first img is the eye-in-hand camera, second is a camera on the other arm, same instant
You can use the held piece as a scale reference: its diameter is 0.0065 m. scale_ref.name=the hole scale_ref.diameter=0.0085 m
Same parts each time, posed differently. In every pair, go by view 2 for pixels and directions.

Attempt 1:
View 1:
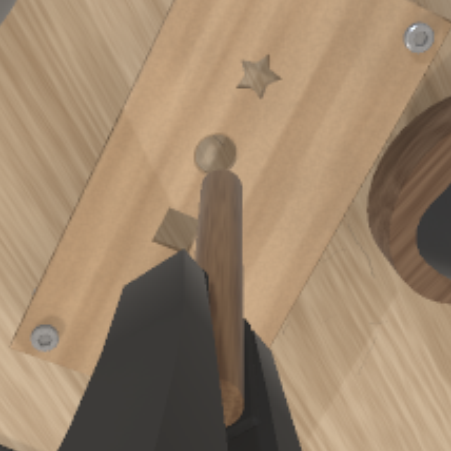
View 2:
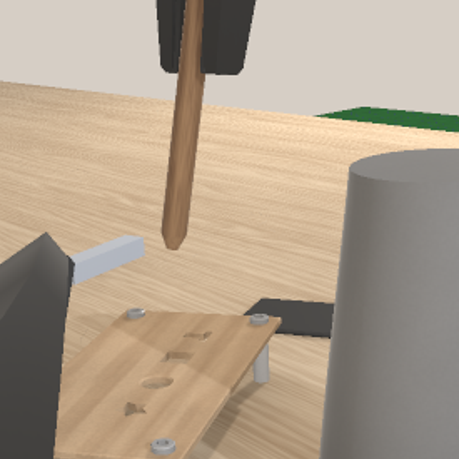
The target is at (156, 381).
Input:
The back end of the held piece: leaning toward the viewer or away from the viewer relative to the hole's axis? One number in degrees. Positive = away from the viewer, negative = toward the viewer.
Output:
3
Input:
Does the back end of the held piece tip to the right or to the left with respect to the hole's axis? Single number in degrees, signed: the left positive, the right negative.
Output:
-10
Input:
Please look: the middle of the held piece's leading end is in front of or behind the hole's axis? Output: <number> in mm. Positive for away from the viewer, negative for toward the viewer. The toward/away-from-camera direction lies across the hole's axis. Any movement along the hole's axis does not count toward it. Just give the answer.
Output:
-9.2
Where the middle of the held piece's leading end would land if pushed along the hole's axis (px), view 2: (182, 393)

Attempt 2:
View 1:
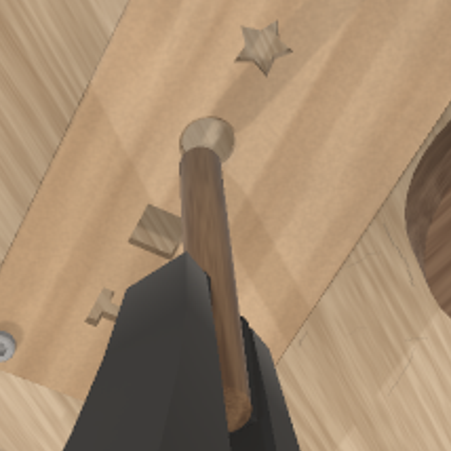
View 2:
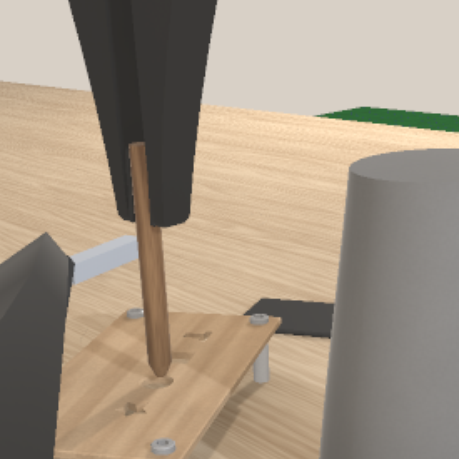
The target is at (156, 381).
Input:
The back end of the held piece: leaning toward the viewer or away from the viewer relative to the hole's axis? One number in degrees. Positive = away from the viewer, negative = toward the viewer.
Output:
1
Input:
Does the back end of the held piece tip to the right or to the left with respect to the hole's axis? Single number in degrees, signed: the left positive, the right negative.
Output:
0
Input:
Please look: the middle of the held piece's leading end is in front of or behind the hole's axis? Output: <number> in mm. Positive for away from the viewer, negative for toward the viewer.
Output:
1.4
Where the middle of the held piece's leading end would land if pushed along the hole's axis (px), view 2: (161, 379)

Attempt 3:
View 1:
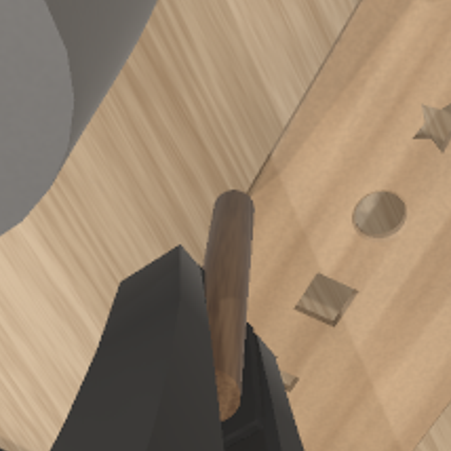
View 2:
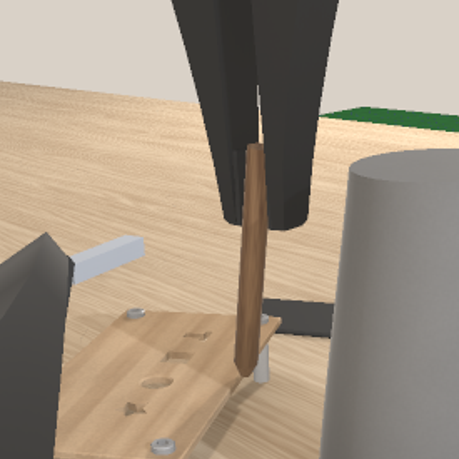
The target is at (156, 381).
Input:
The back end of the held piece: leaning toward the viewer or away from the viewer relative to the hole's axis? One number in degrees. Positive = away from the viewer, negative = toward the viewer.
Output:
-5
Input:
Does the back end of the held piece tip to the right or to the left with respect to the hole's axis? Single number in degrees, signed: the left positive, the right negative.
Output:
-5
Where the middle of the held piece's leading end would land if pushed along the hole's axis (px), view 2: (245, 375)

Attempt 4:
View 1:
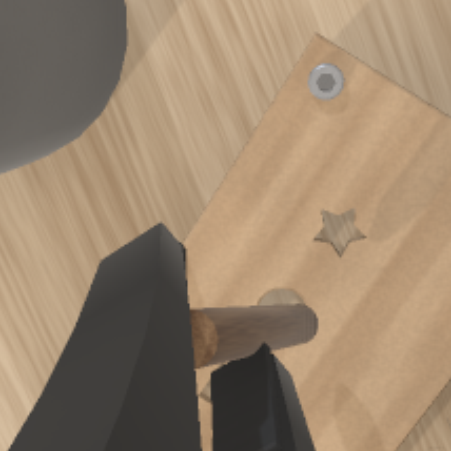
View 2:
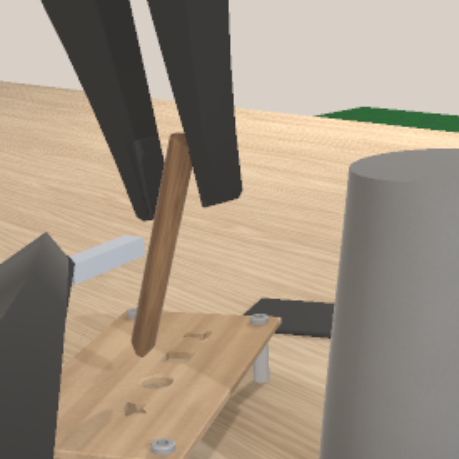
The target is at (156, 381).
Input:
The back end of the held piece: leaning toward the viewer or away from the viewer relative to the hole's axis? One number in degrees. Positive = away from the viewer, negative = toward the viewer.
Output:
-17
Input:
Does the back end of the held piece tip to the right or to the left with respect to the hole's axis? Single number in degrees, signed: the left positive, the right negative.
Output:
-13
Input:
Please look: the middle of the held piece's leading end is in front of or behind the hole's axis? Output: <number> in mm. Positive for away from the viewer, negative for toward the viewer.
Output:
-2.4
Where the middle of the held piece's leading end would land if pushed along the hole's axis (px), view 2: (143, 386)
